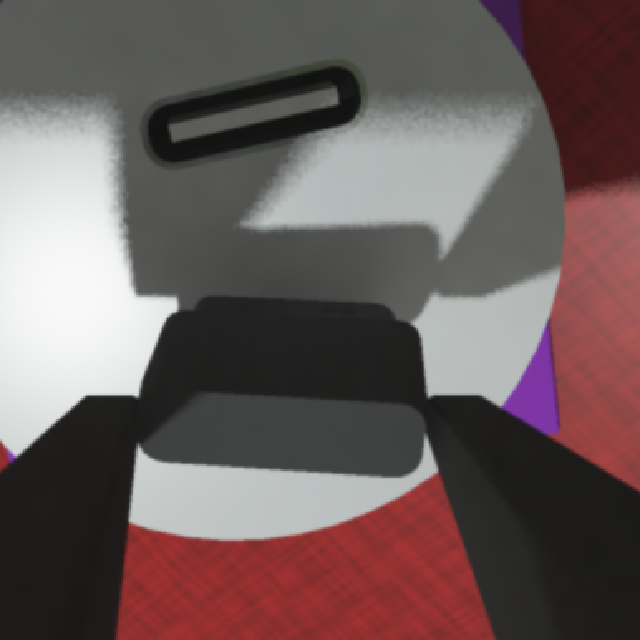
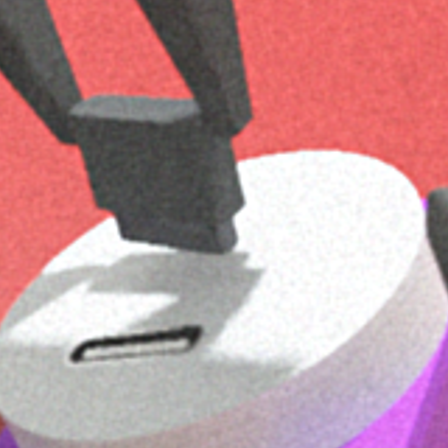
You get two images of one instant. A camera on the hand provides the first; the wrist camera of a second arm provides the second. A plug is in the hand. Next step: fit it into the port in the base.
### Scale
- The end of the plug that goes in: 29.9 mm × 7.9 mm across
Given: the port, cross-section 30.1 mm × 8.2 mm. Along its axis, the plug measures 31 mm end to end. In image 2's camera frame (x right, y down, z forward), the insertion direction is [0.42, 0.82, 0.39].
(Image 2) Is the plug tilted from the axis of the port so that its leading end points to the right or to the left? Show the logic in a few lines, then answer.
Leading end at [178, 239]
30 mm back along its center line: [144, 112]
If it were straight, that would be at [120, 120]
The difference has a component of 25.0 px to the right
At about 4.93 px/mm, that's 25.0 / 4.93 = 5.1 mm
Its back end leans asin(5.1 / 30) = 10° that way, so its leading end points to the left
Answer: left

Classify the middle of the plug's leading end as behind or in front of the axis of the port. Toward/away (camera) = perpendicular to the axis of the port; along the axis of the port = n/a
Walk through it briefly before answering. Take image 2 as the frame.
Leading end at [178, 239], port at [132, 345]
Gap along the axis ≈ 4.7 mm
Pushed straight in, it lands at [187, 257]
Its miss has a component of 54.3 px away from the viewer
Scale that way ≈ 2.32 px/mm
Offset = 54.3 / 2.32 = 23.4 mm
Answer: behind

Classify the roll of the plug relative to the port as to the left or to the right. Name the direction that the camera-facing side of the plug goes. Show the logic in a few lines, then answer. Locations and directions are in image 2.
Across its leading end, its midline runs from [124, 232] to [236, 247]
Matched to the port, that would run from [116, 239] to [243, 239]
So it's rolled about 13° to the left
Answer: left

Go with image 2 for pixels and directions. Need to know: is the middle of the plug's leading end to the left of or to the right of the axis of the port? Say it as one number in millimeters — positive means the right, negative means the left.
18.1
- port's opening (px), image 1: [253, 115]
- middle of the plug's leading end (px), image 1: [293, 323]
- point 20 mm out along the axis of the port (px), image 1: [260, 139]
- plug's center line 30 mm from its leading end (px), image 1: [278, 429]
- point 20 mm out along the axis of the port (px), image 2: [90, 265]
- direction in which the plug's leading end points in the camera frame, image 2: [0.26, 0.87, 0.41]
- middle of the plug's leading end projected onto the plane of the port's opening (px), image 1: [291, 313]
